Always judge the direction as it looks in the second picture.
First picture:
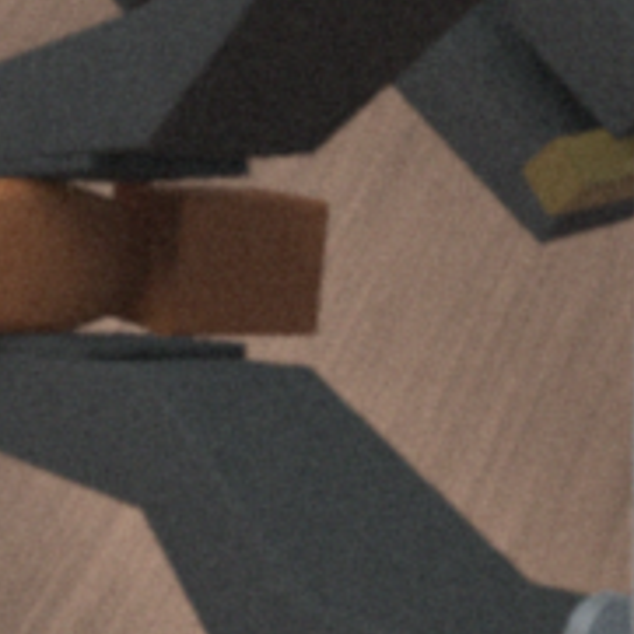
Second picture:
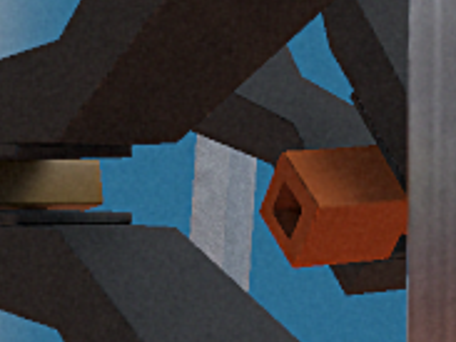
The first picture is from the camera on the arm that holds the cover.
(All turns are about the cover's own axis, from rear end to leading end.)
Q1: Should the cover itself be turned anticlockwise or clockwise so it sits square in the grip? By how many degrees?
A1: Clockwise, 7°
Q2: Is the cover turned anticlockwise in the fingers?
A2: Yes
